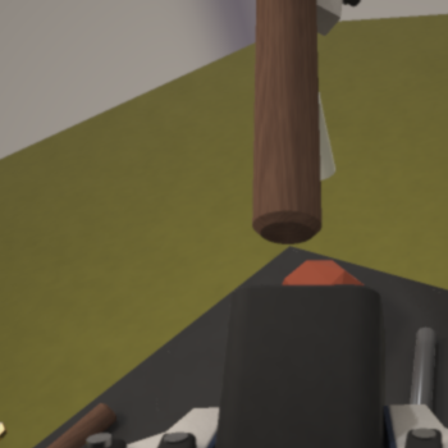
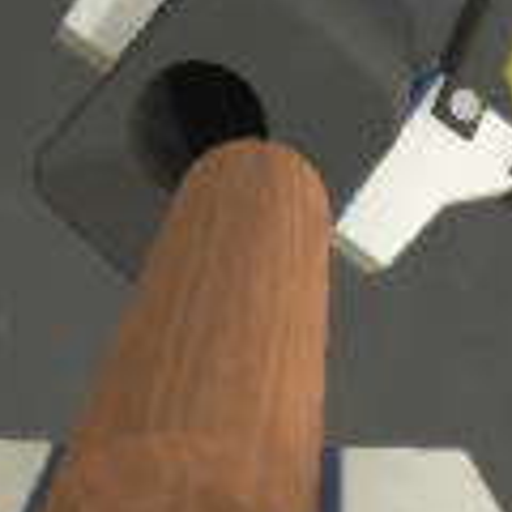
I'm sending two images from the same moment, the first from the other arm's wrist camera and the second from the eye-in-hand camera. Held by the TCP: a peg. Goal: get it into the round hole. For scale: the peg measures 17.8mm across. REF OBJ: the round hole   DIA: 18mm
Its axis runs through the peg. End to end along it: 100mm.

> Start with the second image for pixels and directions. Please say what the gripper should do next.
Swing the peg's rear end 4.4° left, pivoting on its tip. Move the peg 9.7 mm left and 5.6 mm up in the image. Then push it straight in.
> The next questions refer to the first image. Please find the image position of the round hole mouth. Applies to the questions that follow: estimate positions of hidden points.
[327, 313]
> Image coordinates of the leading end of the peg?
[287, 233]
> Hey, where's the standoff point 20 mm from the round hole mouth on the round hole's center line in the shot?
[331, 239]
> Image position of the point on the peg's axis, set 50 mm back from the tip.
[286, 71]
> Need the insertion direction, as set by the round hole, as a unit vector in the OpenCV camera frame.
[-0.03, 0.94, -0.33]
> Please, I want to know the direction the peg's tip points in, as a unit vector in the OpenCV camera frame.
[0.03, 0.96, -0.29]
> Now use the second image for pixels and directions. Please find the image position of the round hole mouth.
[197, 130]
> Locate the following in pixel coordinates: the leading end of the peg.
[252, 212]
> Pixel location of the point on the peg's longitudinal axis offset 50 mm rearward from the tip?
[223, 341]
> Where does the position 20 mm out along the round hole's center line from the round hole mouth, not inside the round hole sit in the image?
[170, 161]
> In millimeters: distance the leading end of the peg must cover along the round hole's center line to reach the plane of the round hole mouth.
20.8 mm
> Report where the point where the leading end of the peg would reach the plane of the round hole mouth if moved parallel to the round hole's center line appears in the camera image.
[273, 176]
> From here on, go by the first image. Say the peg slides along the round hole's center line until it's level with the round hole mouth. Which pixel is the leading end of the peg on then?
[281, 310]
